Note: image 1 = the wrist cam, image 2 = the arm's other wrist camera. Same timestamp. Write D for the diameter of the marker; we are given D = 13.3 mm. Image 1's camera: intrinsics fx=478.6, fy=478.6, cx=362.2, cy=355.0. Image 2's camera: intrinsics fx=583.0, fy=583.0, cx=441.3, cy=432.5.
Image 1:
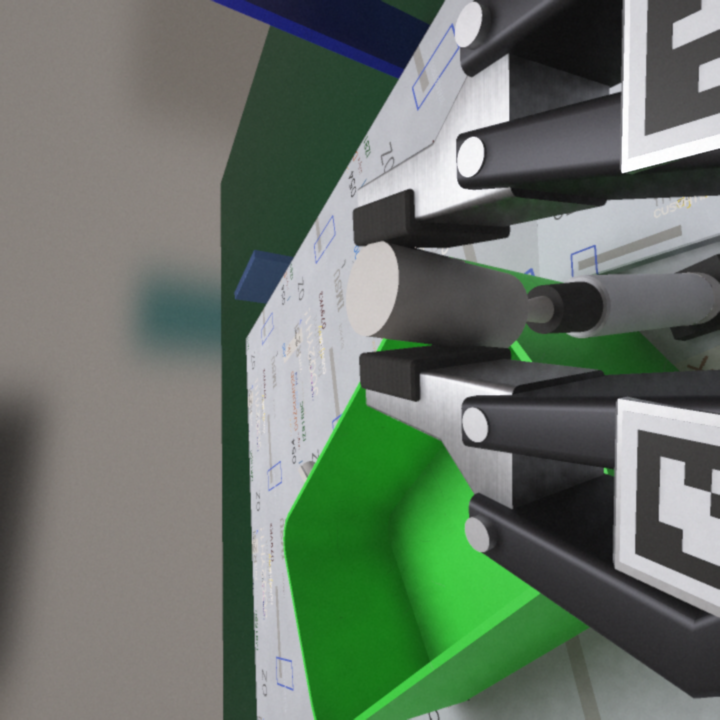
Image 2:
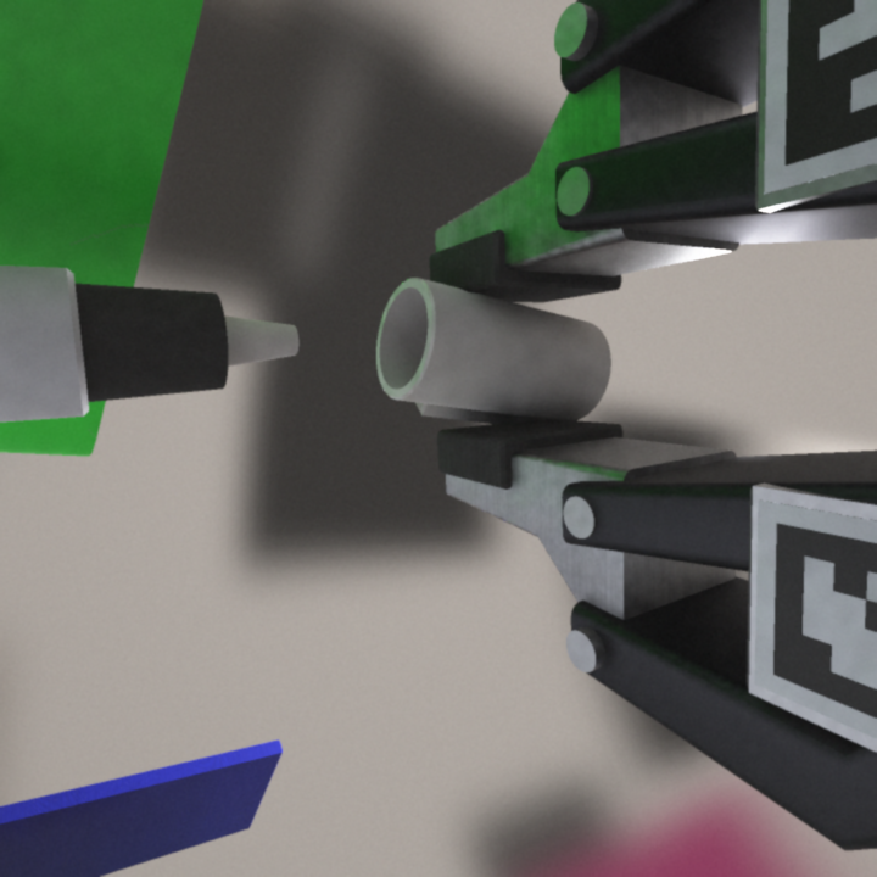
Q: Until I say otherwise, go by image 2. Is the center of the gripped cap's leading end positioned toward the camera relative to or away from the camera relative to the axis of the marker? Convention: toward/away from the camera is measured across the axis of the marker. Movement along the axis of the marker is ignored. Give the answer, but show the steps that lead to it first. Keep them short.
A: Image 2: leading end at (402, 338), marker at (294, 340)
Image 1: leading end at (496, 312), marker at (514, 311)
Let g be the gap along the axis, d the offset away from image 2's camera, and s the offset downward in image 2
s ≈ 0.0 mm
In image 2 it looks 14.3 mm out along the axis: 0.95 g - 0.3 d = 14.3
In image 1 it looks 3.6 mm out along the axis: 0.66 g + 0.75 d = 3.6
Solving: g = 13.0 mm, d = -6.6 mm
Answer: toward

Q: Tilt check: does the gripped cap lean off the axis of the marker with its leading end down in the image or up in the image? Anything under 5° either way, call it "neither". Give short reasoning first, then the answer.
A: Leading end at (402, 338)
30 mm back along its center line: (564, 370)
If it were straight, that would be at (565, 336)
The difference has a component of 33.8 px down in the image
At about 6.19 px/mm, that's 33.8 / 6.19 = 5.5 mm
Its back end leans asin(5.5 / 30) = 11° that way, so its leading end points up in the image
Answer: up

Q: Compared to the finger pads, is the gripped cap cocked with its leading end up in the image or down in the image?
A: up
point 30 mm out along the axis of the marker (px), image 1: (412, 318)
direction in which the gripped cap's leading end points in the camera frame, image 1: [0.85, 0.09, 0.53]
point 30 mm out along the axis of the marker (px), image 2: (477, 337)
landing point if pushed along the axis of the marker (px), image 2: (310, 340)
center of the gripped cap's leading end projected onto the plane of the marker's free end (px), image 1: (537, 309)
